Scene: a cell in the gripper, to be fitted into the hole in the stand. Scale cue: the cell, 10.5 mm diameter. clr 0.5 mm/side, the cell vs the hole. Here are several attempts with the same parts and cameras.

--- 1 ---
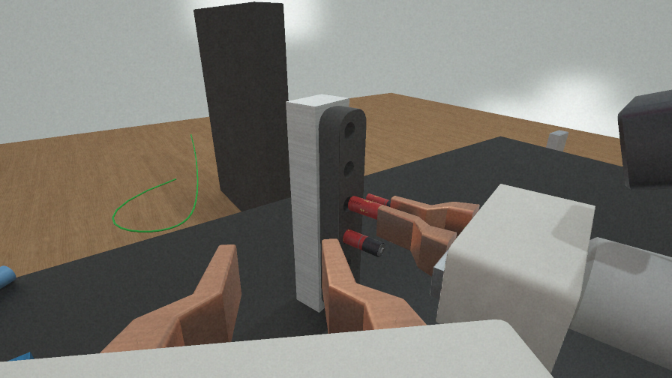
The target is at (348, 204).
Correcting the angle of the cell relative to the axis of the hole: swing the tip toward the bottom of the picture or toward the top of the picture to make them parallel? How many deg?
up, 1 degree
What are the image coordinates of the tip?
(352, 203)

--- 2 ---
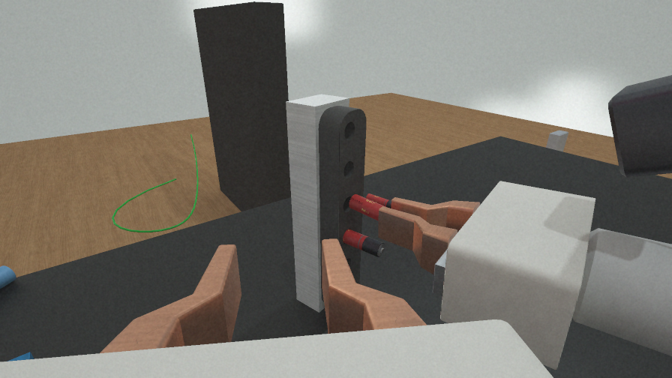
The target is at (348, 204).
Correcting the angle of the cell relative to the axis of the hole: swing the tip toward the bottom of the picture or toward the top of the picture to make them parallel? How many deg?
down, 5 degrees
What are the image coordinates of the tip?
(352, 201)

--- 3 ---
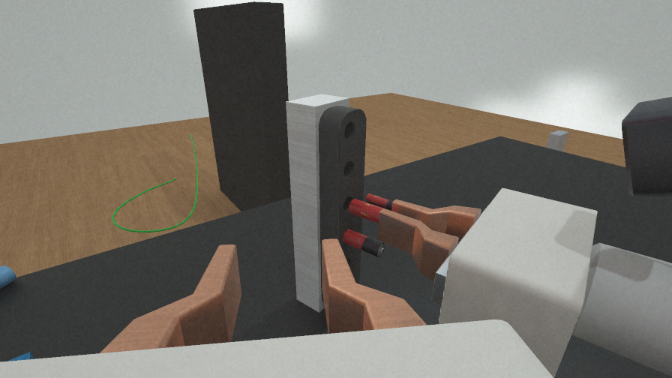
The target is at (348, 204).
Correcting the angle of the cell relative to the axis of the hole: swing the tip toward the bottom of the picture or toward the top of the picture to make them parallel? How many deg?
0 degrees
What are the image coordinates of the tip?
(352, 205)

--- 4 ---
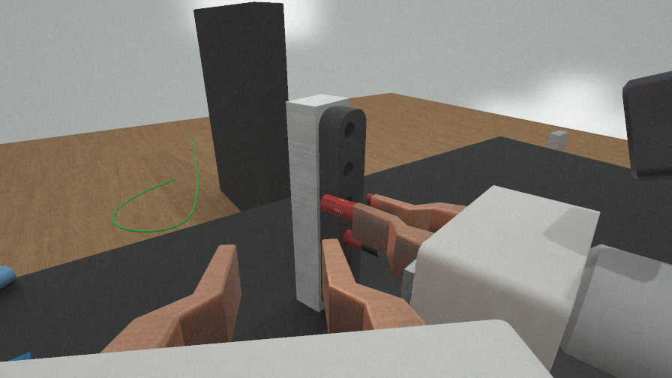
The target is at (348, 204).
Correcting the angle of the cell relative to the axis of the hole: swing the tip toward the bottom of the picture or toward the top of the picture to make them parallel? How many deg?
up, 1 degree
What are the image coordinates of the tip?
(324, 202)

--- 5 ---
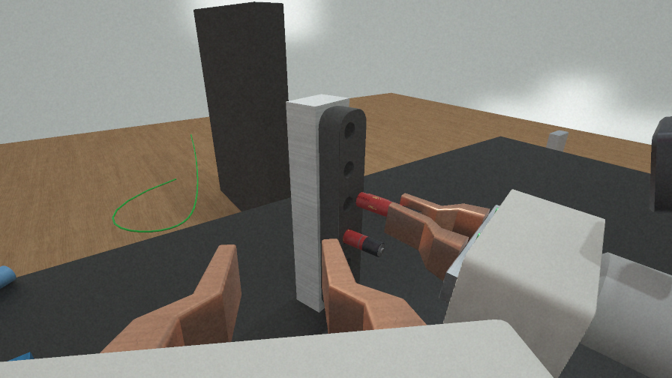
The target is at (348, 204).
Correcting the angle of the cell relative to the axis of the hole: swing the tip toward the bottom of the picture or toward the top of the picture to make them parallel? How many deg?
down, 1 degree
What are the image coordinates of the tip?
(359, 199)
